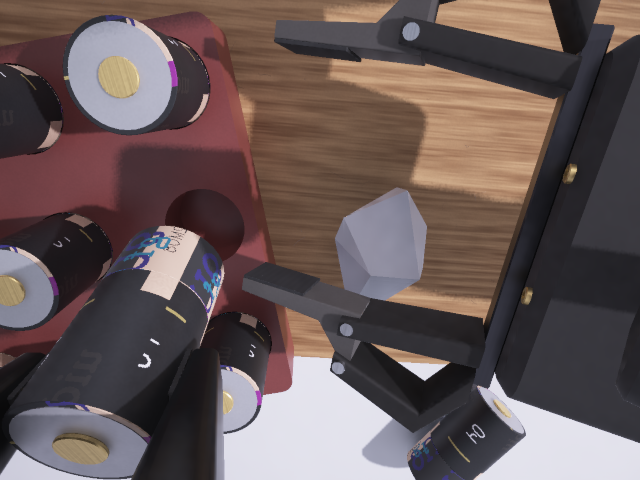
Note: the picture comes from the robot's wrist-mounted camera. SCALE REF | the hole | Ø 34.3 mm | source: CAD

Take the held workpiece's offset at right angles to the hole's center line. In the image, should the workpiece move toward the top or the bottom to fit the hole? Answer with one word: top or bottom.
top
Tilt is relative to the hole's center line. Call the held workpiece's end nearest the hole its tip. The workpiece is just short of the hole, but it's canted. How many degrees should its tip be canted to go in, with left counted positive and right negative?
+4°
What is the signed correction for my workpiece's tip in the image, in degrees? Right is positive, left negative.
-4°
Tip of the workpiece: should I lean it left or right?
Left.
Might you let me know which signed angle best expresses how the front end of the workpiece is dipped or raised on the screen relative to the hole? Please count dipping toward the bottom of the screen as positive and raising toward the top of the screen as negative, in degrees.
-17°
